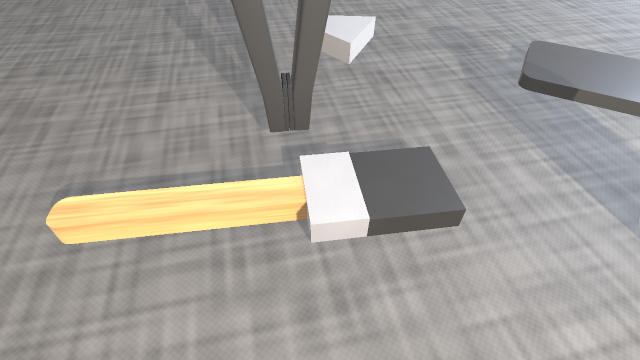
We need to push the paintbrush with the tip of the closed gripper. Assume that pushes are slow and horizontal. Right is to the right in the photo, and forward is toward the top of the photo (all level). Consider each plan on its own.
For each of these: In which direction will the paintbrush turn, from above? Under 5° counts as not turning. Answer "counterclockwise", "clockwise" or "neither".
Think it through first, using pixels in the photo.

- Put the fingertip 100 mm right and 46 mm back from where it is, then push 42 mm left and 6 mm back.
Center of mass: (300, 197)
Path: (479, 178) to (399, 185)
Looking along the push, its line passes 1 mm left of the center of mass.
That leaves almost no lever to turn it.
Answer: neither

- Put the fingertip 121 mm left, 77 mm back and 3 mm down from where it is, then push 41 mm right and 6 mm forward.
Center of mass: (300, 197)
Path: (9, 227) to (106, 218)
Looking along the push, its line passes 1 mm left of the center of mass.
That leaves almost no lever to turn it.
Answer: neither

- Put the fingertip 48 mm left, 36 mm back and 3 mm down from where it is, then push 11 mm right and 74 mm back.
Center of mass: (300, 197)
Path: (194, 166) to (172, 296)
Looking along the push, its line passes 54 mm right of the center of mass.
Pushing on the right turns it counterclockwise.
Answer: counterclockwise

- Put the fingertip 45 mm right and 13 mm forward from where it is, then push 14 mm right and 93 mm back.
Center of mass: (300, 197)
Path: (361, 113) to (409, 231)
Looking along the push, its line passes 45 mm left of the center of mass.
Pushing on the left turns it clockwise.
Answer: clockwise

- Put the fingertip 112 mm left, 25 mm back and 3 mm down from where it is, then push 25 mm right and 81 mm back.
Center of mass: (300, 197)
Path: (84, 153) to (50, 285)
Looking along the push, its line passes 106 mm right of the center of mass.
Pushing on the right turns it counterclockwise.
Answer: counterclockwise

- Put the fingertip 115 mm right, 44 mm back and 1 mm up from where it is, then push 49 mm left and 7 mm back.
Center of mass: (300, 197)
Path: (506, 174) to (414, 183)
Looking along the push, its line passes 1 mm left of the center of mass.
That leaves almost no lever to turn it.
Answer: neither
